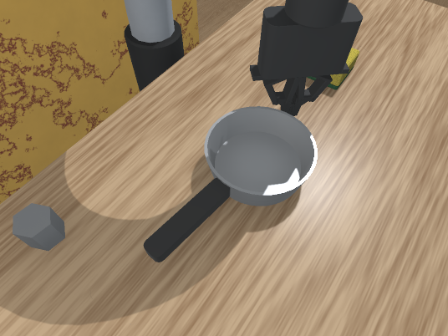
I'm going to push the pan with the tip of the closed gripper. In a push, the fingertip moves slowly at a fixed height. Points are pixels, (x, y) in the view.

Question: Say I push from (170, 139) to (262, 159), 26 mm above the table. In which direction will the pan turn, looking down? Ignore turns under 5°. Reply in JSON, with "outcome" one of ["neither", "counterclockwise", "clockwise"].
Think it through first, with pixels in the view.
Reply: In the view, it goes mostly right.
The center of mass is at (254, 163). Projected to the push's height, it's at (254, 157).
The push's line passes through the center of mass.
Pushing right, through the center of mass, slides it with almost no turn.
Answer: {"outcome": "neither"}
